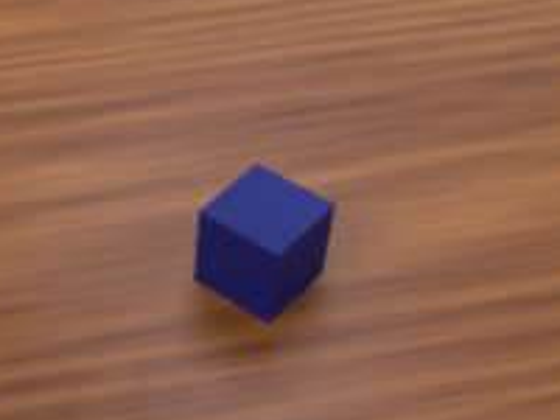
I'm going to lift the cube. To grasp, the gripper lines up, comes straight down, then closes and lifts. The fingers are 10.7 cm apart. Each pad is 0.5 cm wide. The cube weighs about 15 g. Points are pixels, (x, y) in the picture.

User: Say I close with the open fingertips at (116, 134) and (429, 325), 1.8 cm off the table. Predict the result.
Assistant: It's held firmly, and lifts cleanly.
